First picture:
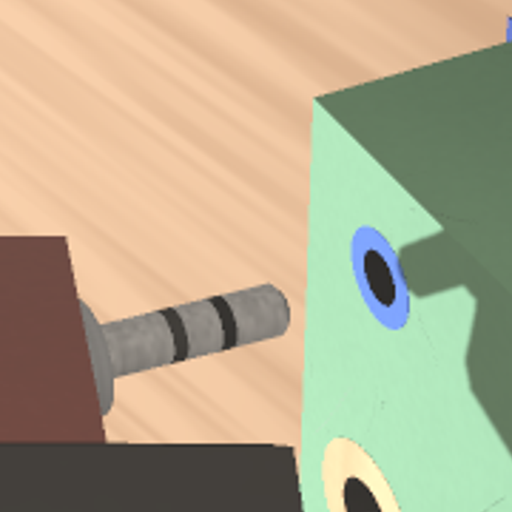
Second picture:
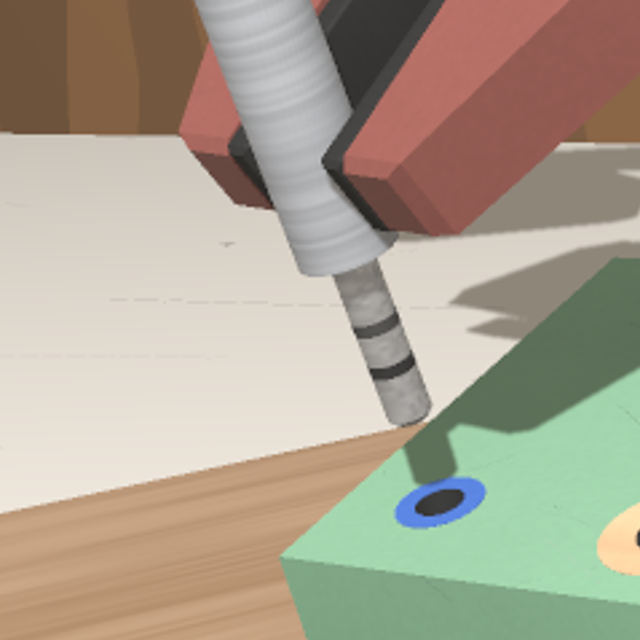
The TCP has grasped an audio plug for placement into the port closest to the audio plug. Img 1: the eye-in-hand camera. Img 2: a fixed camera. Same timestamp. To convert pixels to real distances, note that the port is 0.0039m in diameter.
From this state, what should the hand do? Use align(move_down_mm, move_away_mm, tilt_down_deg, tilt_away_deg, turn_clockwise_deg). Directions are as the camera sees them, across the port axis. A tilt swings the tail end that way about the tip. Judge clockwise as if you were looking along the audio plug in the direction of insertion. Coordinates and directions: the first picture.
align(0.0, -0.1, 3, 3, 0)
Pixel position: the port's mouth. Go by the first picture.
(380, 277)
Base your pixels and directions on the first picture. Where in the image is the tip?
(280, 307)
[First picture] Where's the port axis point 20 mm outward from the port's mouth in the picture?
(105, 363)
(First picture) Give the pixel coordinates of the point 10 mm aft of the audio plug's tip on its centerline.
(143, 342)
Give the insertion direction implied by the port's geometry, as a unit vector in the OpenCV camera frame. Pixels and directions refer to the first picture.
[0.94, -0.24, 0.24]
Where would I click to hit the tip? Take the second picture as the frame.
(412, 418)
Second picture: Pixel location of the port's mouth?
(440, 502)
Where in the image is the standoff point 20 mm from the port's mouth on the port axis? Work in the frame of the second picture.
(364, 267)
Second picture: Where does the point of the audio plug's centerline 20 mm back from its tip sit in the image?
(320, 177)
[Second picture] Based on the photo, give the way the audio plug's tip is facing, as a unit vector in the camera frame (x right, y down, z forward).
[0.34, 0.88, 0.34]
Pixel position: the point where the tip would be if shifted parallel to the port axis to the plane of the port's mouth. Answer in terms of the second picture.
(439, 503)
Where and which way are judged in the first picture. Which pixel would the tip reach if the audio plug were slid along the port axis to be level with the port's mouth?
(379, 277)
